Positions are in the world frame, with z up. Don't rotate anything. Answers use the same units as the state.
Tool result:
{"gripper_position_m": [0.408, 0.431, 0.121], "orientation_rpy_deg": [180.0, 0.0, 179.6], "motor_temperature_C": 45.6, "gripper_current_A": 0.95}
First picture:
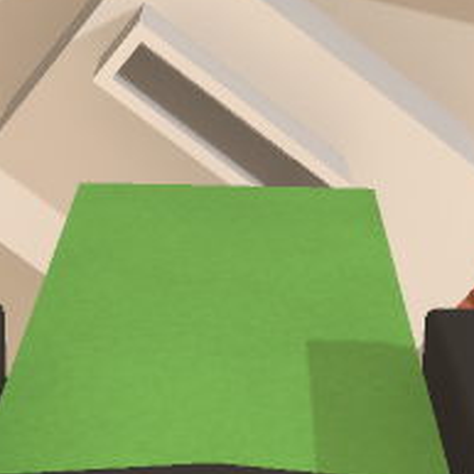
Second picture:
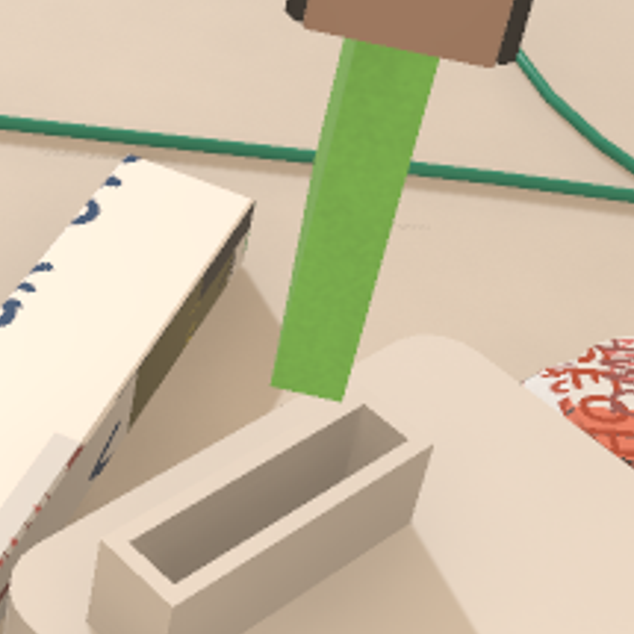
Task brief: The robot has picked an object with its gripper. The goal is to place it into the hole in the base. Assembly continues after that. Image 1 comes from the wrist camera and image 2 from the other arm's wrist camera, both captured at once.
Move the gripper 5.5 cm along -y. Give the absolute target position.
[0.408, 0.376, 0.121]
